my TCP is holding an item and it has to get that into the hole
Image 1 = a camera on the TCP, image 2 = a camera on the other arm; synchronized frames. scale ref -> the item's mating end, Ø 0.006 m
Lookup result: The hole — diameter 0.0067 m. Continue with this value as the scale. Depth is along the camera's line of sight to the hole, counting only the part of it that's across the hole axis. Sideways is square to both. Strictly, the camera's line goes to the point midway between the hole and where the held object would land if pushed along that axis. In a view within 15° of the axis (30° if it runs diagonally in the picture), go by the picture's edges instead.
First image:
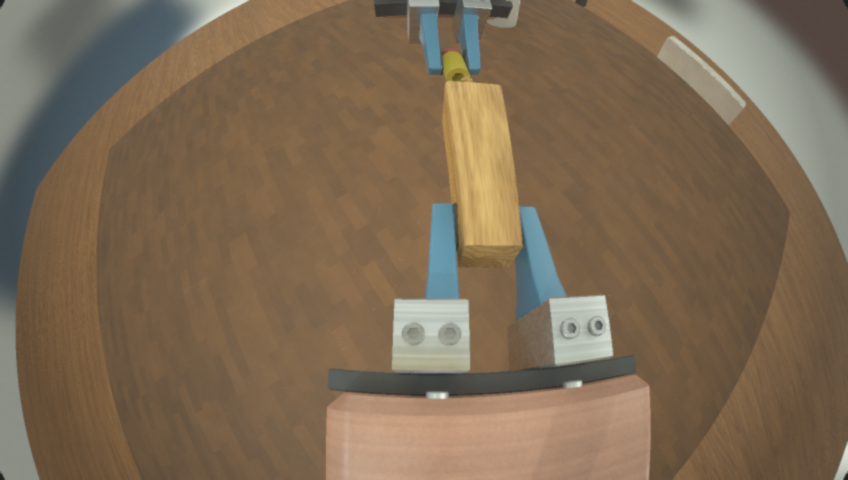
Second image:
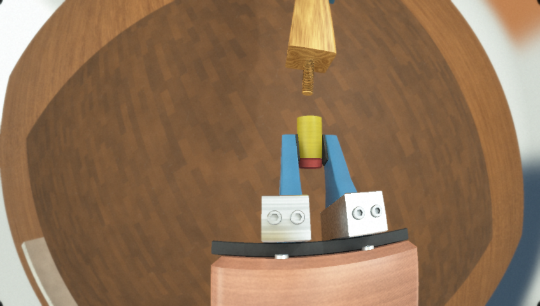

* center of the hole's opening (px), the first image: (458, 78)
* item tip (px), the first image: (466, 80)
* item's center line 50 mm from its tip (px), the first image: (477, 149)
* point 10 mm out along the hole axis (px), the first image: (461, 87)
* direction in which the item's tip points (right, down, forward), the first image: [0.01, -0.89, 0.45]
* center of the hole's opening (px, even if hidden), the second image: (309, 118)
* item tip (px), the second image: (307, 93)
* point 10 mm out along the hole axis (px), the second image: (308, 100)
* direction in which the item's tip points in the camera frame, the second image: [-0.11, 0.99, -0.04]
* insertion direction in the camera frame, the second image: [0.00, 1.00, -0.02]
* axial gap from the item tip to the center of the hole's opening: 12.0 mm
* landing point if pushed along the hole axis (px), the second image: (308, 116)
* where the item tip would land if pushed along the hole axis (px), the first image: (462, 69)
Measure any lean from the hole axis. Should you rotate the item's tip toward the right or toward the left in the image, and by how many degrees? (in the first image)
Toward the left, 6°
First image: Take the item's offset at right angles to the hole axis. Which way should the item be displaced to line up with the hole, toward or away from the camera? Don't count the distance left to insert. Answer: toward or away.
away
